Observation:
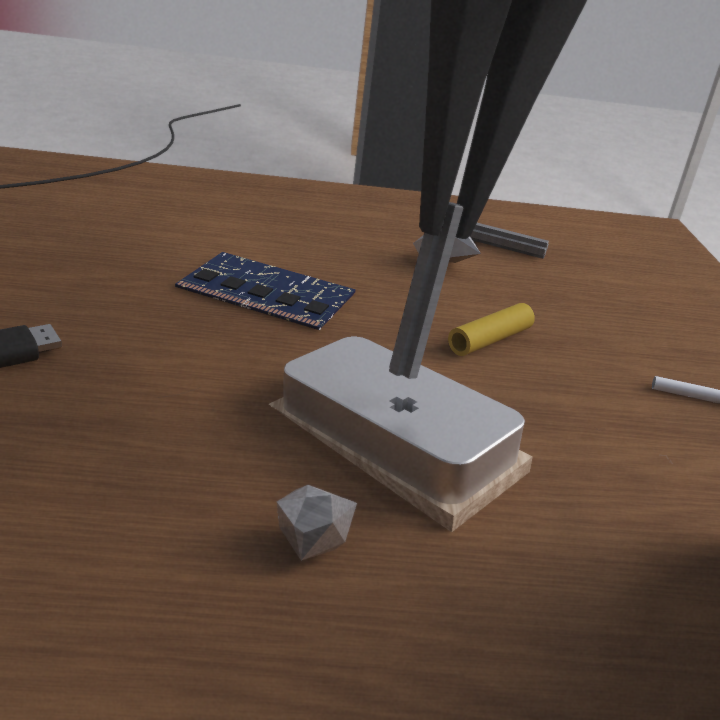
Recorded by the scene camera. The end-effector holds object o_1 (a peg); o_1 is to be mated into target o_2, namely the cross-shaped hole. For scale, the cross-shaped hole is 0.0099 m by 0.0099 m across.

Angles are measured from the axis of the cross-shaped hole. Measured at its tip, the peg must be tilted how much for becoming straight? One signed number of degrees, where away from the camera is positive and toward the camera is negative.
+13°
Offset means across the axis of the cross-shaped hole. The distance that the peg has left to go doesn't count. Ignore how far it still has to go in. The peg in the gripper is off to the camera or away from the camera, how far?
To the camera, 1.1 mm.
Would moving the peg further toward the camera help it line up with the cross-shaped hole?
No
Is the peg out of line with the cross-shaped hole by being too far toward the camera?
Yes
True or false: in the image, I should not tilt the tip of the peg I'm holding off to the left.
True
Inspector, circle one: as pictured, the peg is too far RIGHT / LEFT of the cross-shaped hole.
Left
